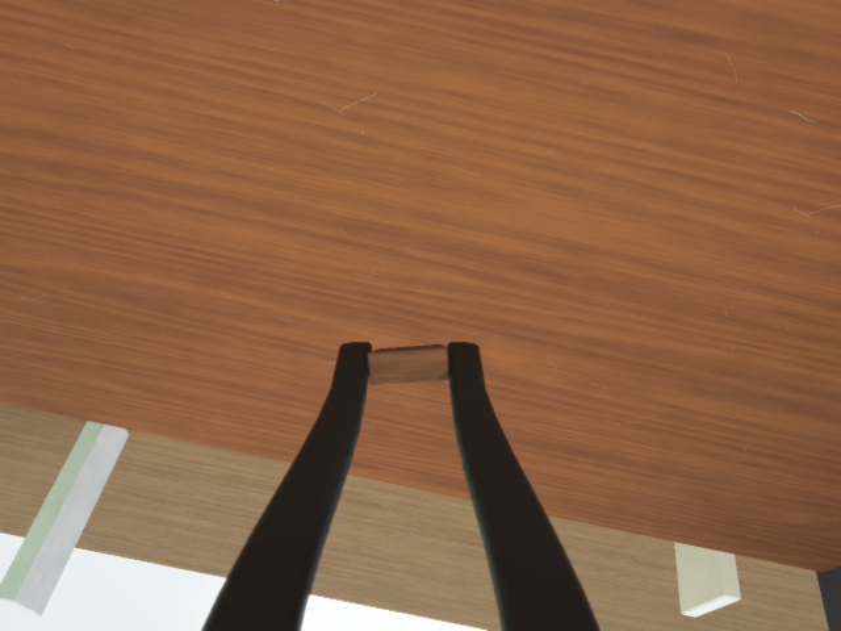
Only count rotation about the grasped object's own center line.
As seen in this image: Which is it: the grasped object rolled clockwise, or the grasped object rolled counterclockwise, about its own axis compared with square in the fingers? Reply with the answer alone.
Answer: Counterclockwise
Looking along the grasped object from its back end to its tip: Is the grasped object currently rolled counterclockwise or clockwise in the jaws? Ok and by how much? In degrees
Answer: Counterclockwise, 4 deg
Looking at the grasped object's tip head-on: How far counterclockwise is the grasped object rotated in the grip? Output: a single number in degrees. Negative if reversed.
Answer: -4
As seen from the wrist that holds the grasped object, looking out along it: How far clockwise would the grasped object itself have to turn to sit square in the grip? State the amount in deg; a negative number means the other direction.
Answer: 4
